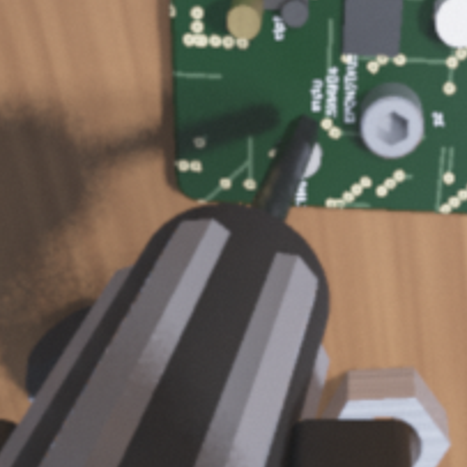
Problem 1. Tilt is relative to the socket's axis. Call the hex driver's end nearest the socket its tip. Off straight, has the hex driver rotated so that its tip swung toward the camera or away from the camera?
Away from the camera
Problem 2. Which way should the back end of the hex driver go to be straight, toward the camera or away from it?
Away from the camera, by 3°.
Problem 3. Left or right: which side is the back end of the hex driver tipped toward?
Left
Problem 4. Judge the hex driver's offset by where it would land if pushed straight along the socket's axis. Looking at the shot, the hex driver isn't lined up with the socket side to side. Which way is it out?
Left
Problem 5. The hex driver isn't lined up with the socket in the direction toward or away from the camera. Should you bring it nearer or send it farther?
Farther
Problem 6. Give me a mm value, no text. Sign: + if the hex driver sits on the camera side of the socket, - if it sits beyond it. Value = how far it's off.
2.0
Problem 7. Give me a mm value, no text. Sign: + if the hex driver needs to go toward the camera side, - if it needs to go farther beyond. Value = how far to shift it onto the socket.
-2.0
